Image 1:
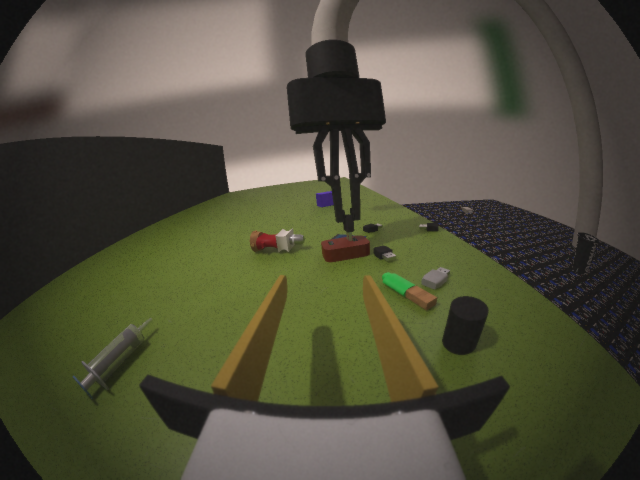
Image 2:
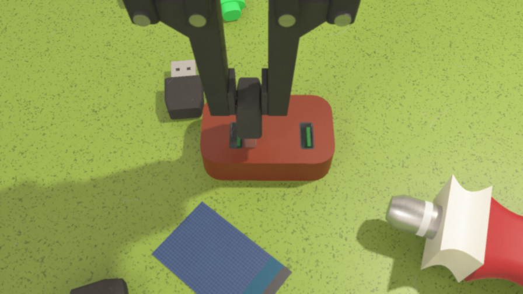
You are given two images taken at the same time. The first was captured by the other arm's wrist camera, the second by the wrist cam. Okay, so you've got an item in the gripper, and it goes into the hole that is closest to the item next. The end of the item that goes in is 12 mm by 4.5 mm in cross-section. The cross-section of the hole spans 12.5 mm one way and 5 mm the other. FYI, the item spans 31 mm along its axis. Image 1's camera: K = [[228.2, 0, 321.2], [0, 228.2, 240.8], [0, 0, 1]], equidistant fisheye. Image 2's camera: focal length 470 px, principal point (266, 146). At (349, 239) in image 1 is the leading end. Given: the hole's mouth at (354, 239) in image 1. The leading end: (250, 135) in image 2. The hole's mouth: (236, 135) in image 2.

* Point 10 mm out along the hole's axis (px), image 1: (353, 231)
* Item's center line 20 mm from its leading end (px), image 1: (348, 224)
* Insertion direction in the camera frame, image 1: [0.10, 0.94, 0.33]
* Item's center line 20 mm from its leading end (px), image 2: (249, 109)
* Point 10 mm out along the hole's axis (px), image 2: (235, 121)
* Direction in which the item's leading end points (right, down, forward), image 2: [0.00, 0.48, 0.88]
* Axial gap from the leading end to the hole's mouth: 0.0004 m
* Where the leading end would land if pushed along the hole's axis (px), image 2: (250, 135)
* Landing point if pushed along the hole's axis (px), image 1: (349, 240)
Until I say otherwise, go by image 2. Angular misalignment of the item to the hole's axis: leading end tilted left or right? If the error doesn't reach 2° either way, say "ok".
ok
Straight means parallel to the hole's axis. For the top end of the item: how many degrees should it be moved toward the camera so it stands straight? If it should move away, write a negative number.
-2°
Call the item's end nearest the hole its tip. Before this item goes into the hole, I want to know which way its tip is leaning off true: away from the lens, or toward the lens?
Away from the lens
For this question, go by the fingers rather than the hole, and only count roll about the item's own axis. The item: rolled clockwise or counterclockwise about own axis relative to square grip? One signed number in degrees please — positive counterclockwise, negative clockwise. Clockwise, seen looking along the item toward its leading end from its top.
0
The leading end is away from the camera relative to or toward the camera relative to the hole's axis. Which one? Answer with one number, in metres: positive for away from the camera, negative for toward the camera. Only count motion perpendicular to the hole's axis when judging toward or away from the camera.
-0.0007
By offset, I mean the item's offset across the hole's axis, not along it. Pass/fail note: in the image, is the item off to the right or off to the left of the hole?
Off to the right
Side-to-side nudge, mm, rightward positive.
-6.0 mm
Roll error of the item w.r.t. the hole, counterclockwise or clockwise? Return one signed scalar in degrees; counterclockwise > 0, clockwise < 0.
0
